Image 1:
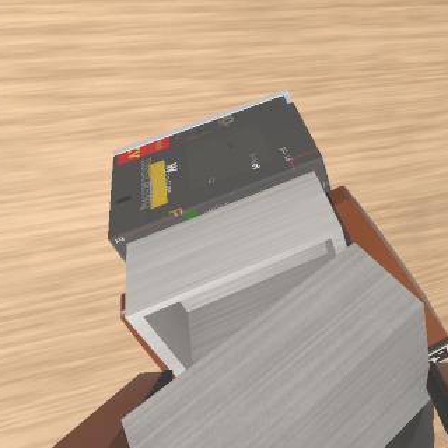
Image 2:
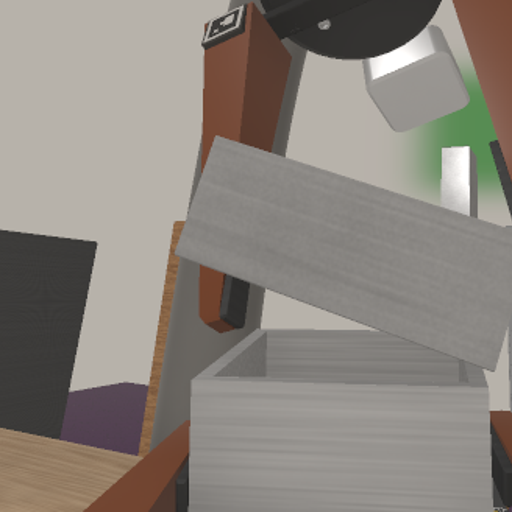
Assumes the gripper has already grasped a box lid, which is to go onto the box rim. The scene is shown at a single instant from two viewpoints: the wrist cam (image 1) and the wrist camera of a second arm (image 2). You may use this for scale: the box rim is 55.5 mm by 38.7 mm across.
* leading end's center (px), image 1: (274, 367)
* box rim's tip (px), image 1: (259, 312)
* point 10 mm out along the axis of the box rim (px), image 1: (267, 346)
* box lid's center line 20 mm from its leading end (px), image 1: (321, 436)
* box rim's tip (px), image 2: (350, 352)
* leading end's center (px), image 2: (347, 291)
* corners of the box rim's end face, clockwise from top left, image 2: (191, 380), (257, 328), (470, 331), (488, 387)
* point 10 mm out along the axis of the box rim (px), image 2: (350, 306)
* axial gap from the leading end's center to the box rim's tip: 13.8 mm
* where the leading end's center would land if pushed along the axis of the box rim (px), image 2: (347, 357)
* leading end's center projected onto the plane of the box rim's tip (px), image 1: (262, 319)
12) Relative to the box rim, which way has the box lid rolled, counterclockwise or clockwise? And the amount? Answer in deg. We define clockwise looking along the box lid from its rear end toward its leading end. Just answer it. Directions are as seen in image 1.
clockwise, 2°
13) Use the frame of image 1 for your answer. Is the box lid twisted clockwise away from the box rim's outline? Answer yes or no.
Yes
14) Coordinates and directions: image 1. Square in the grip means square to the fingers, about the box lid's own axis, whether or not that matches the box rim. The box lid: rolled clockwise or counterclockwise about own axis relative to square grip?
counterclockwise
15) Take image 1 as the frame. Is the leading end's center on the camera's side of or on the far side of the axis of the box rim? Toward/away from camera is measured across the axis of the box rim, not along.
far side
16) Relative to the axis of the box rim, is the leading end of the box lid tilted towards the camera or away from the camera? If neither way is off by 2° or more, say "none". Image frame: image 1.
away
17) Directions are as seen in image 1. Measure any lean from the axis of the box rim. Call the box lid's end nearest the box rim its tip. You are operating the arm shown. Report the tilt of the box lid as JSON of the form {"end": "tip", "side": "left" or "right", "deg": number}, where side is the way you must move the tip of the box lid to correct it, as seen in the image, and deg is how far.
{"end": "tip", "side": "right", "deg": 18}
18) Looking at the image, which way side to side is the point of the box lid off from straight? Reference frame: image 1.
Left
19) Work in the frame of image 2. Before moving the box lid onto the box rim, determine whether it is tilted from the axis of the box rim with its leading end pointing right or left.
left
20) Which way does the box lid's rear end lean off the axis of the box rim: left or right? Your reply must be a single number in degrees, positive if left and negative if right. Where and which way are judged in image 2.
-18
